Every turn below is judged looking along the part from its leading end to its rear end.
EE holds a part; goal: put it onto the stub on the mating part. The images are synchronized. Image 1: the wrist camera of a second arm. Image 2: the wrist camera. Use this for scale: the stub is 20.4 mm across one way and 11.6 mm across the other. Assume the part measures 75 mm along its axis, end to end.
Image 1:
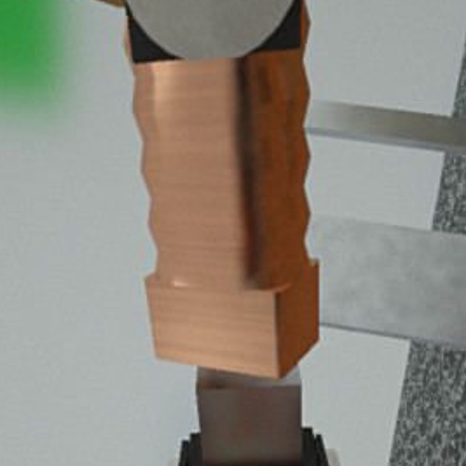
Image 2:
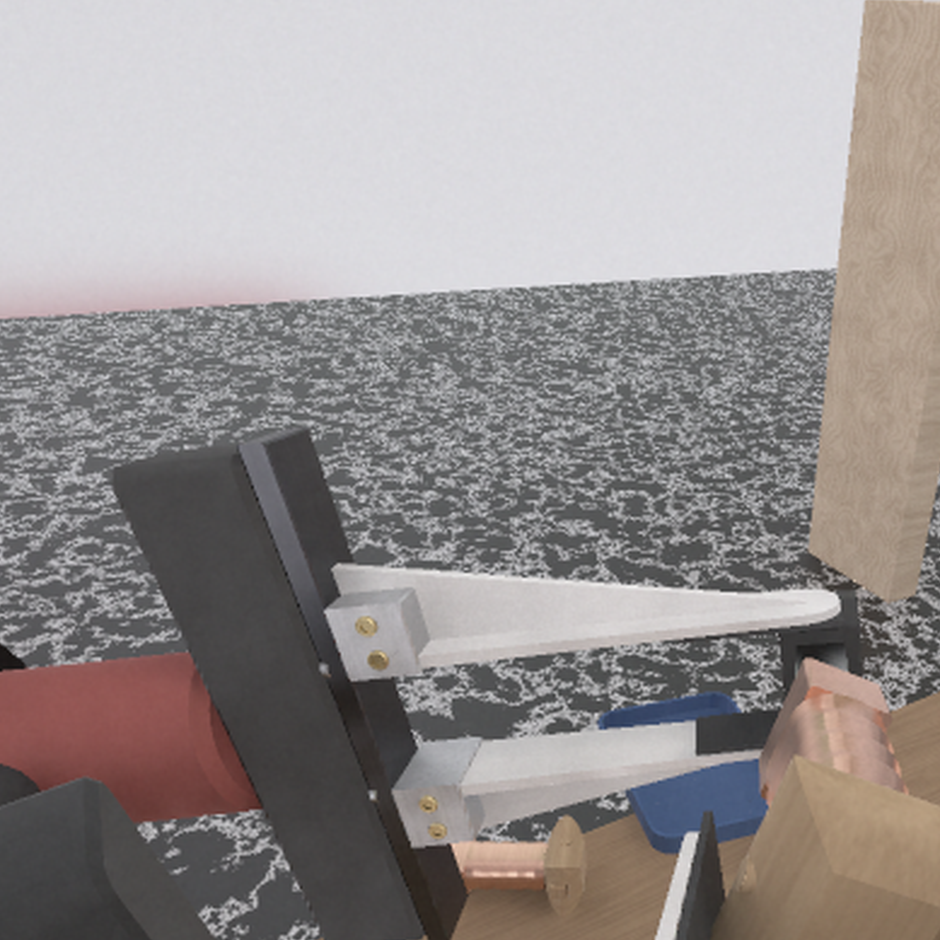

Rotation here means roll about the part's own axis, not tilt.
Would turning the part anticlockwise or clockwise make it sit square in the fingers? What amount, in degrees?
clockwise, 28 degrees
